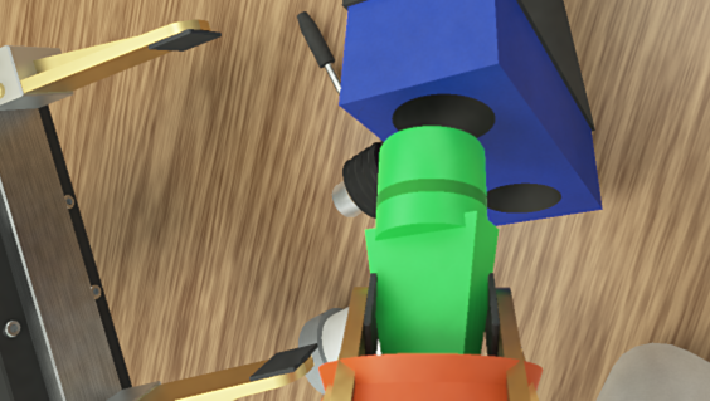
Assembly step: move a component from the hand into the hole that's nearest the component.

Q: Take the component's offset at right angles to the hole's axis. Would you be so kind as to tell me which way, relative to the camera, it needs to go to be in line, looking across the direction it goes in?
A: Away from the camera
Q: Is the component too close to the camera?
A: Yes.
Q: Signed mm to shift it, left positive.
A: -3 mm
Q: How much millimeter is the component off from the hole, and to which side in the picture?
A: 3 mm to the left
